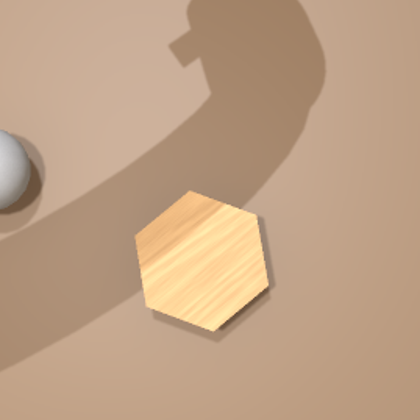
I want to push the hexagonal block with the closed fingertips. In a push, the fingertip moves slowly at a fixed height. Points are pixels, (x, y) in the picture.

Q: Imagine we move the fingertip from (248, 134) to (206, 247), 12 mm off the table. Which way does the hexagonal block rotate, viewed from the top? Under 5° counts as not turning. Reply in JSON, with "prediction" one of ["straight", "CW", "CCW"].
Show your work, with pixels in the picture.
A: In the picture, it goes mostly down.
The center of mass is at (202, 260).
The push's line passes through the center of mass.
Pushing down, through the center of mass, slides it with almost no turn.
Answer: {"prediction": "straight"}
